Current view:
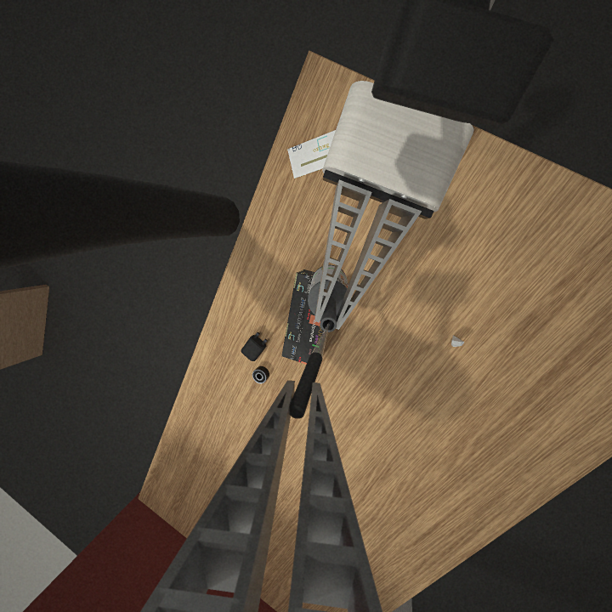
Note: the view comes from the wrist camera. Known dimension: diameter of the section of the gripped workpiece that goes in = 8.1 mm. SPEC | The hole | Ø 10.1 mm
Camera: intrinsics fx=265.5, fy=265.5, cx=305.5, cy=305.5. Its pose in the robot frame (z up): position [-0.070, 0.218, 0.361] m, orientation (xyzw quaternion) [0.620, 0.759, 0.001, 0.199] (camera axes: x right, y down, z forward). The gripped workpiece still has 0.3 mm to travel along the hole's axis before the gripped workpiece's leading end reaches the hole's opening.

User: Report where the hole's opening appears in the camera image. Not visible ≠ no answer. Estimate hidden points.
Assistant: [328, 325]
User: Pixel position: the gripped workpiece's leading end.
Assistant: [328, 324]
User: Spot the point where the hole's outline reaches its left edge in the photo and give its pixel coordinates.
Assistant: [322, 324]
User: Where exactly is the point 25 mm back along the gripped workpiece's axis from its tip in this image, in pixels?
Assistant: [322, 339]
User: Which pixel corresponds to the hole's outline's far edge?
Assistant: [328, 330]
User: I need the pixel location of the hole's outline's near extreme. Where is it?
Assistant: [328, 319]
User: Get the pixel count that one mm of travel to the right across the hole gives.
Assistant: 1.2
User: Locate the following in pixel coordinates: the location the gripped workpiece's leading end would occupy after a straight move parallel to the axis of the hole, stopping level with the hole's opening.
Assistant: [328, 324]
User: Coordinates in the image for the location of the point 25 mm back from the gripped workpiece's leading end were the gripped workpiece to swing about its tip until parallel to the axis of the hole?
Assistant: [328, 339]
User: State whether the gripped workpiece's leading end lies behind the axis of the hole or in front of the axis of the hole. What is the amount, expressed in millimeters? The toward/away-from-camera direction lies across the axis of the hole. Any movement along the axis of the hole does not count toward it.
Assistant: 0.8 mm in front
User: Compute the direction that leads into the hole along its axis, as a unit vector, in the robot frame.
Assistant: [-0.10, -0.23, -0.97]
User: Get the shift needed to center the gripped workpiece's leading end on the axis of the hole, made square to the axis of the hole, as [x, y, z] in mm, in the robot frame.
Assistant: [0.8, 0.1, -0.1]
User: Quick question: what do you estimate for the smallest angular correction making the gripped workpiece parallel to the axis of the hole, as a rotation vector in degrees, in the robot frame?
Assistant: [-9, -2, 1]
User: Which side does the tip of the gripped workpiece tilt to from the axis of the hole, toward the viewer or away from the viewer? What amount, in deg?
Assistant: 1.0 degrees toward
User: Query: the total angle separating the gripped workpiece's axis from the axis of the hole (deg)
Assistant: 9.1
